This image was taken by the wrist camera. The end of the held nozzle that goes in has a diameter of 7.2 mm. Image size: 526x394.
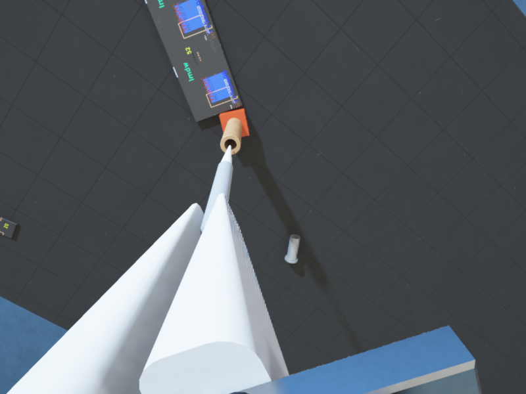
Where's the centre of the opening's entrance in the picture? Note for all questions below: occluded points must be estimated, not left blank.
(230, 144)
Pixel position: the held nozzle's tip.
(229, 146)
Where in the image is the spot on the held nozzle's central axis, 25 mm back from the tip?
(228, 155)
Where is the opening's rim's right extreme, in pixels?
(236, 144)
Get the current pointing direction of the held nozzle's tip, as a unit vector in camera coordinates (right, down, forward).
[-0.04, -0.37, 0.93]
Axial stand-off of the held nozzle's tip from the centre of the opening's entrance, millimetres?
Unclear from nearly end-on: roughly 0 to 6 mm. A look from the side would help.
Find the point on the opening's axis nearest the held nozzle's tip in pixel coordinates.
(230, 145)
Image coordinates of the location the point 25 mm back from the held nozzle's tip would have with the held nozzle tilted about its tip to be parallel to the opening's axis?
(228, 155)
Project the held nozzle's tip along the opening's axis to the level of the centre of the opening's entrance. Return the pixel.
(230, 145)
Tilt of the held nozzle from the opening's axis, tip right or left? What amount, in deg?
0 degrees
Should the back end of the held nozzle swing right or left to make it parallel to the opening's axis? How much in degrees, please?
0 degrees
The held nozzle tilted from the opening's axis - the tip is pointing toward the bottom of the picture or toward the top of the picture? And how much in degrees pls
0 degrees
